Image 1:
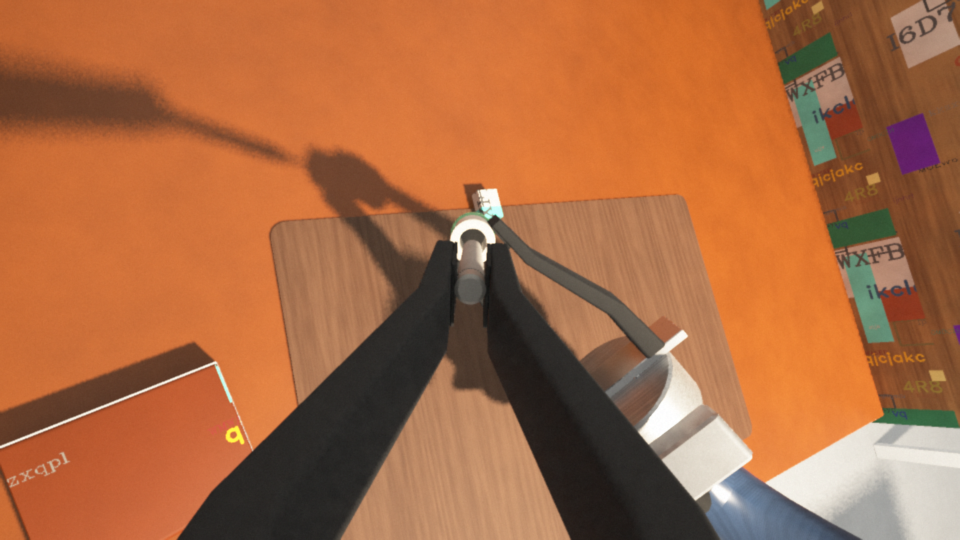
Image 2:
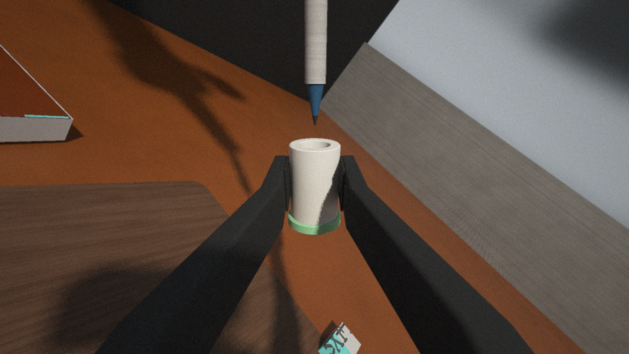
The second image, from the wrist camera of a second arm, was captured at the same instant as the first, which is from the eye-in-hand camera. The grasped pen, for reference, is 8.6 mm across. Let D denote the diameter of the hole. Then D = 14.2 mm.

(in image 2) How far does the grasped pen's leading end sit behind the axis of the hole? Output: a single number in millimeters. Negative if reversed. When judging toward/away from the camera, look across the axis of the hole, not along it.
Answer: 0

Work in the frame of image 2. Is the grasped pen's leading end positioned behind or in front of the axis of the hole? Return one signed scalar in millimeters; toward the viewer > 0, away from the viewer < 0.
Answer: 0
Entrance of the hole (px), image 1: (472, 242)
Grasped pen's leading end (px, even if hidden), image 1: (472, 244)
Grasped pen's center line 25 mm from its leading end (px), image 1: (472, 251)
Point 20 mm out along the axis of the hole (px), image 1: (472, 247)
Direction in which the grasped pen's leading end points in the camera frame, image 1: [-0.01, -0.19, 0.98]
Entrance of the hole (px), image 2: (314, 144)
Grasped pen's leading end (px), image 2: (314, 125)
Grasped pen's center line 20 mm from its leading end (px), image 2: (315, 77)
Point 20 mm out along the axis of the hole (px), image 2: (315, 98)
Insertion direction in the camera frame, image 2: [-0.01, 0.93, 0.36]
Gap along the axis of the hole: 9 mm
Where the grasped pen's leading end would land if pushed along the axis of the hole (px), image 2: (314, 144)
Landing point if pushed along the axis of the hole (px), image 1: (472, 242)

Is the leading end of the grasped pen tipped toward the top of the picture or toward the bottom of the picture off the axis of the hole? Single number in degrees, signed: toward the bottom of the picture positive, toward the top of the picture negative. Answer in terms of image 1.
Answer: 0
